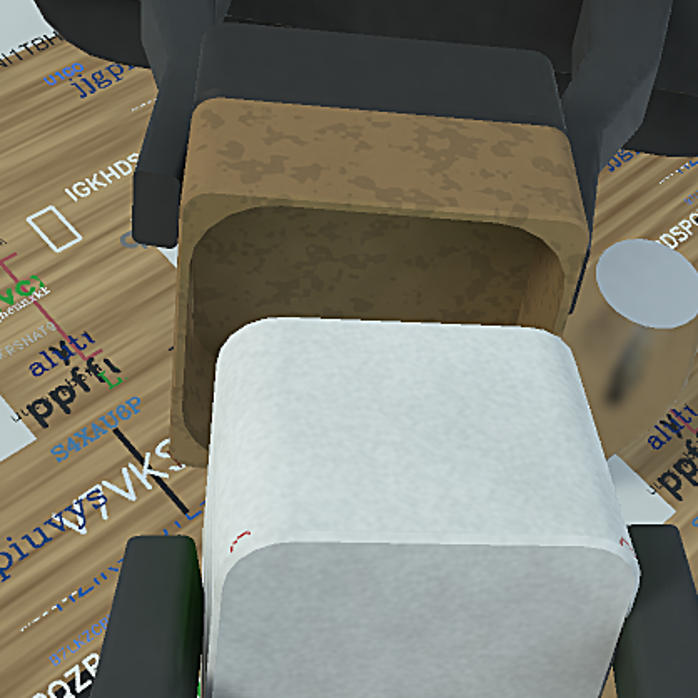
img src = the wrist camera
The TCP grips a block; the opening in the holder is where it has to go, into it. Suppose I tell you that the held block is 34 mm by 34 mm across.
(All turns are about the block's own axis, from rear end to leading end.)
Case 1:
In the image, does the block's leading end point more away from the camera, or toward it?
away
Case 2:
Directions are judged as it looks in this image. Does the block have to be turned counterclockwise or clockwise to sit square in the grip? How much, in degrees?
9° counterclockwise
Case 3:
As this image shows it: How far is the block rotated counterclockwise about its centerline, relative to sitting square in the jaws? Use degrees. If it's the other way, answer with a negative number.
-9
